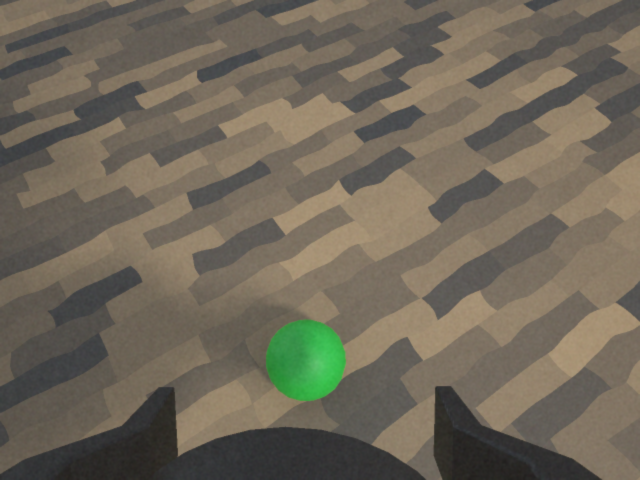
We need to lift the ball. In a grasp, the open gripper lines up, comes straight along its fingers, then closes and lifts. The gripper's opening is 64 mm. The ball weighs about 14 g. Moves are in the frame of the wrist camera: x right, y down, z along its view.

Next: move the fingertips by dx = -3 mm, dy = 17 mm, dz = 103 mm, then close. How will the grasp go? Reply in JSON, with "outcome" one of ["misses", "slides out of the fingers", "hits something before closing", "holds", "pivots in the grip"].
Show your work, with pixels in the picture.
Open fingertips: [231, 380] and [376, 380]
Their height above the table: 13 mm
Way in: clear.
The fingers overlap it by 15 mm from their tips.
Width at the pads: 34 mm
Once gripped, the pads press on it about 15° from head-on.
Weight: about 14 g
Center of mass: [305, 359]
The pads can hold that.
Answer: {"outcome": "holds"}

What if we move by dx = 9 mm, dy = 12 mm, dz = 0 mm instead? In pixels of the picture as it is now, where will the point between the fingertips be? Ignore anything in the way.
[342, 471]

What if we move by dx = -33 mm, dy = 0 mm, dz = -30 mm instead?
[129, 475]

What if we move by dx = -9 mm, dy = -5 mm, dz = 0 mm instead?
[269, 403]

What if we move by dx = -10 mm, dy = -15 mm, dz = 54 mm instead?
[281, 326]

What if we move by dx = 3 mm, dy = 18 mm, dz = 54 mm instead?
[318, 421]

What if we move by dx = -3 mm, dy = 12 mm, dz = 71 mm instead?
[302, 390]

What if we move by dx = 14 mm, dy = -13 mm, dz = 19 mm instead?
[357, 353]
